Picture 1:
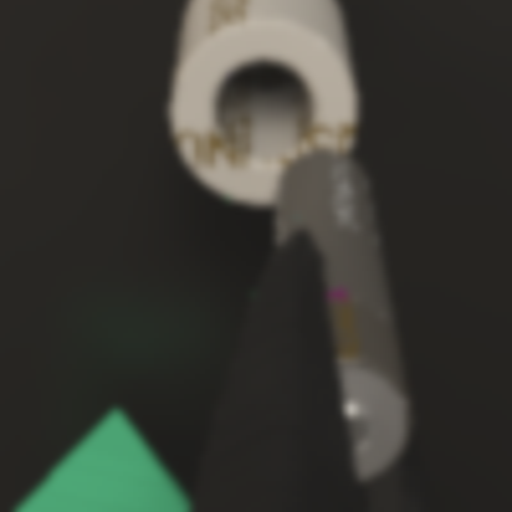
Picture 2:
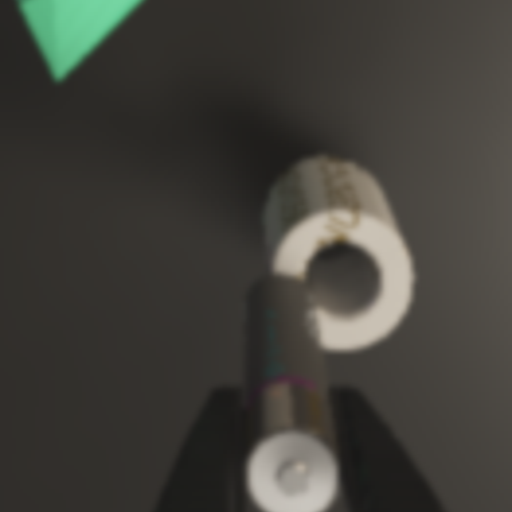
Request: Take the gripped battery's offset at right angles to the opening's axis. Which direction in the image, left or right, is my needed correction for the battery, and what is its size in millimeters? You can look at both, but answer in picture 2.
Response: Right, 13.1 mm

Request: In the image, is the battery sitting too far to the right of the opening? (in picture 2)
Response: No

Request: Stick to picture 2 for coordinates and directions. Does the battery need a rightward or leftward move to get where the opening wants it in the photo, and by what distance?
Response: Rightward, 13.1 mm
